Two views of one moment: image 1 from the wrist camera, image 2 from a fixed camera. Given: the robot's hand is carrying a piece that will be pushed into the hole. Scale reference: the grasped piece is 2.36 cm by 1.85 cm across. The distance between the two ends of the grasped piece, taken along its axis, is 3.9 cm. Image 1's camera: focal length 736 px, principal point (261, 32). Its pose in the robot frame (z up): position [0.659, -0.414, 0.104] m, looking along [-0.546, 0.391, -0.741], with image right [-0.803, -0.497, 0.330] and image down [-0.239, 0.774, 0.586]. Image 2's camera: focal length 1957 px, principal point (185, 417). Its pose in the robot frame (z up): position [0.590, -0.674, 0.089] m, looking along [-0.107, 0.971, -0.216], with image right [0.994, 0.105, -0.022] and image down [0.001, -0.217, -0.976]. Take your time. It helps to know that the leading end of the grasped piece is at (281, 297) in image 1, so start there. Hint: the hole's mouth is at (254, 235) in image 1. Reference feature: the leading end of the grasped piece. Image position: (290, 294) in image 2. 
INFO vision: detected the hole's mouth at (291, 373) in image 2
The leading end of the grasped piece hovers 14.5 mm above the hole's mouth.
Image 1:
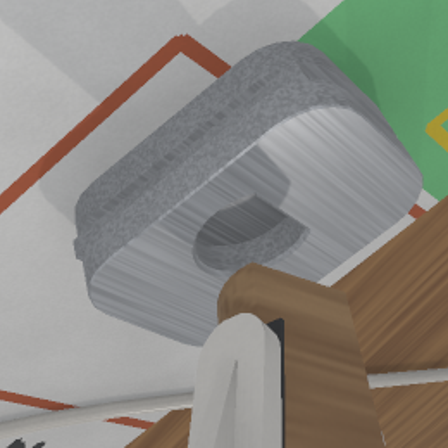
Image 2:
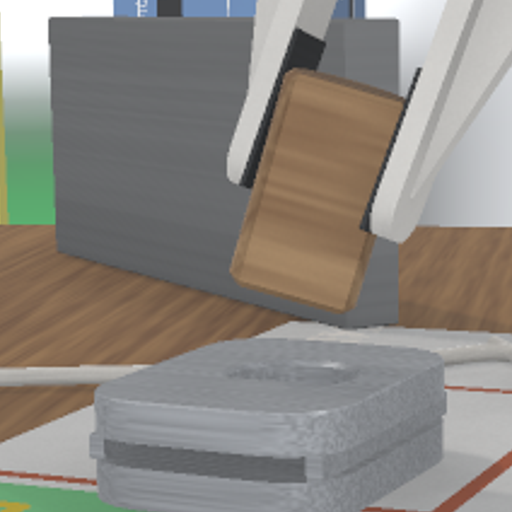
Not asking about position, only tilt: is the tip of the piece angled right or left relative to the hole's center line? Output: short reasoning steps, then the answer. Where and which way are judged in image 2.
Tip at (290, 294)
30 mm back along its center line: (337, 133)
If it were straight, that would be at (288, 126)
The difference has a component of 48.8 px right
At about 5.69 px/mm, that's 48.8 / 5.69 = 8.6 mm
Its rear end leans asin(8.6 / 30) = 17° that way, so its tip points left
Answer: left
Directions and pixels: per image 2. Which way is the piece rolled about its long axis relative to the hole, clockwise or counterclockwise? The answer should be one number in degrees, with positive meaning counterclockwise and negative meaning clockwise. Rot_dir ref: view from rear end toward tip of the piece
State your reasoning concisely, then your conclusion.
Across its tip, its midline runs from (234, 278) to (347, 310)
Matched to the hole, that would run from (240, 275) to (342, 313)
So it's rolled about 23° counterclockwise
Answer: 23
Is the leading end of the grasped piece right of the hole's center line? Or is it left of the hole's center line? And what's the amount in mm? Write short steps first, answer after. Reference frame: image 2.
Tip at (290, 294), hole at (291, 373)
Gap along the axis ≈ 14.5 mm
Pushed straight in, it lands at (291, 373)
Its miss has a component of 0.3 px left
Scale that way ≈ 5.52 px/mm
Offset = 0.3 / 5.52 = 0.1 mm
Answer: 0.1 mm left
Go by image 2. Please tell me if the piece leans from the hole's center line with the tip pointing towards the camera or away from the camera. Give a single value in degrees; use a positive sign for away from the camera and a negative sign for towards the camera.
3
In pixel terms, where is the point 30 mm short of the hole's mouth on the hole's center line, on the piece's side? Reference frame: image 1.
(312, 377)
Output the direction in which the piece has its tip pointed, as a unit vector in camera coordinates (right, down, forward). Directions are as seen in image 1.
[-0.10, -0.47, 0.88]
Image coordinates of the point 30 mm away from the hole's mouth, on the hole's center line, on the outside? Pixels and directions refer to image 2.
(290, 208)
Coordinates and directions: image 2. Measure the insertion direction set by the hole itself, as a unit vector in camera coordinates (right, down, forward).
[0.02, 0.98, 0.22]
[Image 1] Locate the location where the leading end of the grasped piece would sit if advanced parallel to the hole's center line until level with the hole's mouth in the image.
(255, 234)
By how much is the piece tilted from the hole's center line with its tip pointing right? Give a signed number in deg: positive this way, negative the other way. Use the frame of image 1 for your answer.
10
